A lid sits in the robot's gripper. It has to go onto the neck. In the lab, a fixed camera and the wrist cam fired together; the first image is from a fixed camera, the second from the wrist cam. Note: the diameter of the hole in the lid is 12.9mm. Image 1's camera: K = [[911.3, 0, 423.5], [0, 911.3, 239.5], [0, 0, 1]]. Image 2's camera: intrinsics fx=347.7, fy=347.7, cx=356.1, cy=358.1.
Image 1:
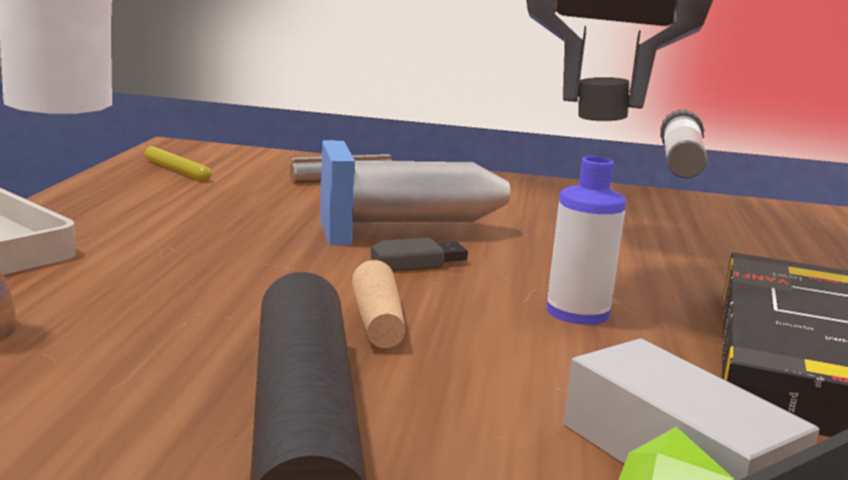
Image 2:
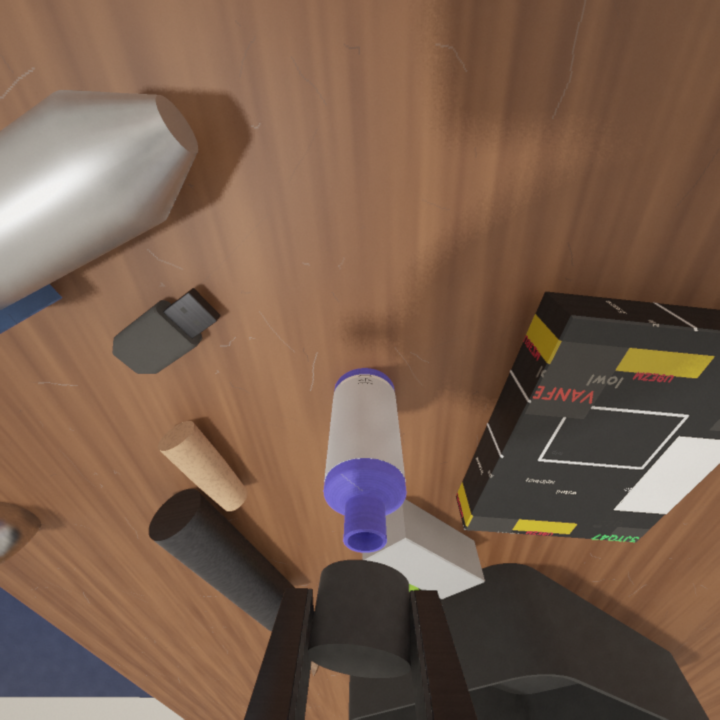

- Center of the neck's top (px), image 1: x=597, y=160
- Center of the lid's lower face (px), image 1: x=602, y=116
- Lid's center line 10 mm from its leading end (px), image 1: x=603, y=88
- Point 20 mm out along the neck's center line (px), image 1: x=605, y=103
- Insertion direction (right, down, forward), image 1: [-0.07, 0.95, 0.32]
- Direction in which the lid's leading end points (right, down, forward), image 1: [0.03, 0.94, 0.33]
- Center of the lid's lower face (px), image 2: x=364, y=580
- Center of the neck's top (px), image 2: x=365, y=541
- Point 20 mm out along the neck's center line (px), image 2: x=365, y=639
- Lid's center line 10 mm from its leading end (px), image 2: x=359, y=641
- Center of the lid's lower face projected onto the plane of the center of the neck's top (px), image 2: x=364, y=516
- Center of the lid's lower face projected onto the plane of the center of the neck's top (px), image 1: x=598, y=153
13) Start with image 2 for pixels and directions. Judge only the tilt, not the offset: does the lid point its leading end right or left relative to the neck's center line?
Right
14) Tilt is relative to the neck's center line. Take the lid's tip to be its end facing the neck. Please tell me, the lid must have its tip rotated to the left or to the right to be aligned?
To the left.
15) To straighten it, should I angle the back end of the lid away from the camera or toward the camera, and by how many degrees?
Toward the camera, 2 degrees
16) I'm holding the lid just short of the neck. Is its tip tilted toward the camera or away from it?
Toward the camera.
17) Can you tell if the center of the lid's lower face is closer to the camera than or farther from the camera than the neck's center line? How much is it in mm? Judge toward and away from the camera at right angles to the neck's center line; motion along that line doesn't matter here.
Closer, 11.0 mm
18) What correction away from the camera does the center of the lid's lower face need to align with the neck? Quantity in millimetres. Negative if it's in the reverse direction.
11.0
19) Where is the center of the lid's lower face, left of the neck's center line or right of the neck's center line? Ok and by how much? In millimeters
Left, 0.2 mm
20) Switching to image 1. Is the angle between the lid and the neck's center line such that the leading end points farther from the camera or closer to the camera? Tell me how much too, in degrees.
Farther, 2°
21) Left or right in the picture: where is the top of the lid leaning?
Left
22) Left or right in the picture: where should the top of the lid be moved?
Right
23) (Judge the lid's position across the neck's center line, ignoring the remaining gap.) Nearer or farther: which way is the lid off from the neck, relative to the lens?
Farther
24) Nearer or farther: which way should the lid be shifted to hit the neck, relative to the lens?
Nearer
